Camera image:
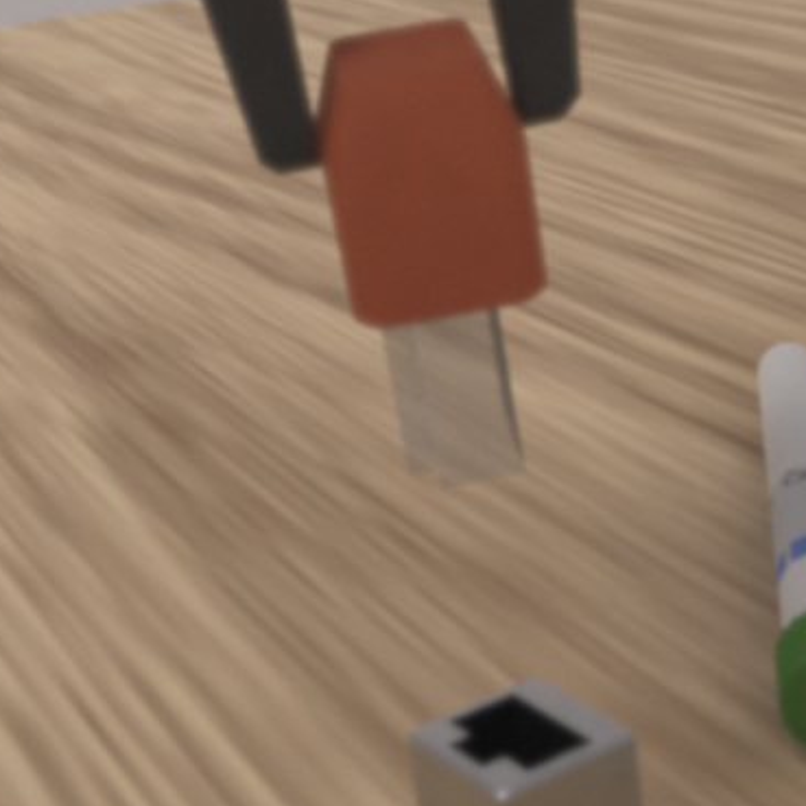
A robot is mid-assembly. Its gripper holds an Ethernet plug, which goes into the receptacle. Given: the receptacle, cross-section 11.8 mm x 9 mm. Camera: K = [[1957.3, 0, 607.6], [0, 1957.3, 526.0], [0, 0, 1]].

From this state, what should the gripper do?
Tilt the Ethernet plug's rear end 3° right and 6° away from the camera, pivoting on its tip. Roll it 28° counterclockwise, as seen from its rear end. Move the Ethernet plug 1 mm right and 2 mm towards the camera. Then push it straight in.
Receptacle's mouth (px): (520, 731)
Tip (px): (474, 449)
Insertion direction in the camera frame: [0.08, 0.91, 0.41]
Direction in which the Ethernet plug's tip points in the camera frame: [0.12, 0.86, 0.50]
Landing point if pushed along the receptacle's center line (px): (506, 719)
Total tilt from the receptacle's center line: 7°
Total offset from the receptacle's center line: 3 mm
